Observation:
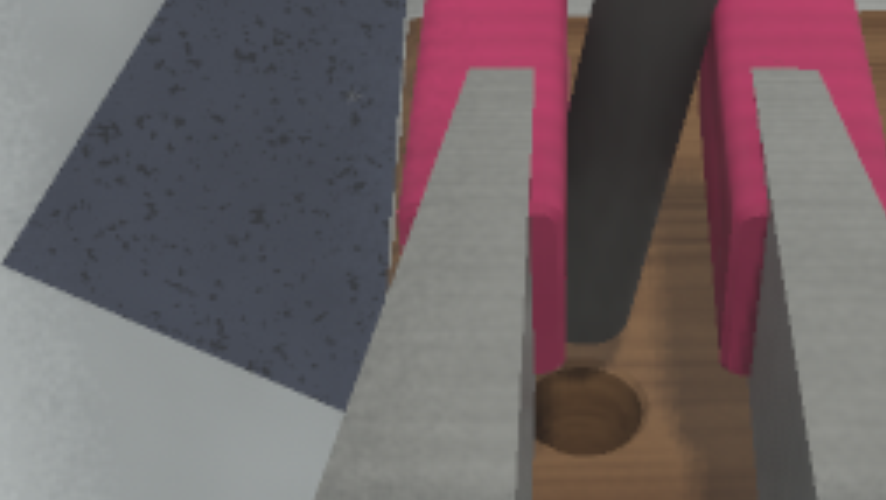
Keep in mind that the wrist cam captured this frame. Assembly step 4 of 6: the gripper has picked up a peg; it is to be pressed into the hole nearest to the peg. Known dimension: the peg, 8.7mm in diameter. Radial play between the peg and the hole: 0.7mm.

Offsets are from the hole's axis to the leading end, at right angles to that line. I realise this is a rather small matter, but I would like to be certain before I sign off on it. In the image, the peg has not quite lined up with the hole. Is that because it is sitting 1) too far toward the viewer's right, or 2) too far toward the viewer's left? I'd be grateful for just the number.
2

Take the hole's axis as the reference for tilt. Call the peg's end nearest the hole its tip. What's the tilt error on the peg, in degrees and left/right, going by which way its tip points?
9° left

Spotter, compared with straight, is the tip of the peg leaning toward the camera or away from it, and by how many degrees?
Away from the camera, 3°

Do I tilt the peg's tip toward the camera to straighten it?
Yes.

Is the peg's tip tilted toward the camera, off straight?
No.

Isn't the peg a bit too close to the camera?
No

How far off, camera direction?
1.2 mm too far from the camera.

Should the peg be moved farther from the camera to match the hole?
No
